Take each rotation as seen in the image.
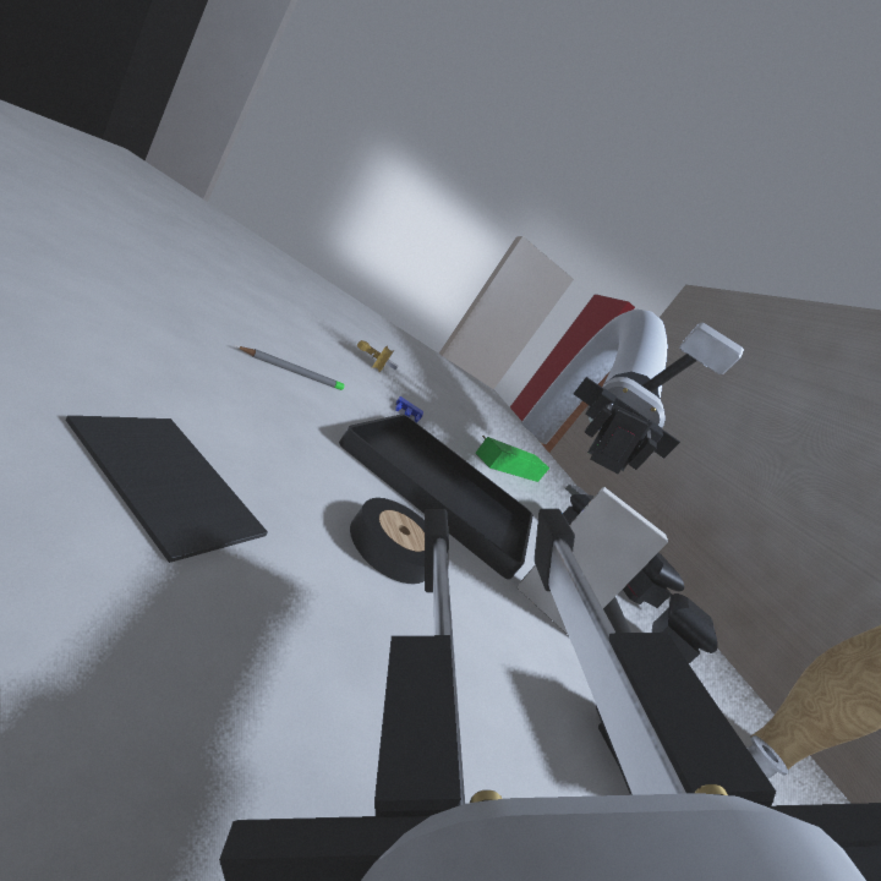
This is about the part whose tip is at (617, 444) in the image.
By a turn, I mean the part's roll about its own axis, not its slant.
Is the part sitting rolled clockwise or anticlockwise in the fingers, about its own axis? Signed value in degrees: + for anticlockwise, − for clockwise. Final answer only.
+10
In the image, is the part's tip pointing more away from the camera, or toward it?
toward
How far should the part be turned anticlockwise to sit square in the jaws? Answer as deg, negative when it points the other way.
-10
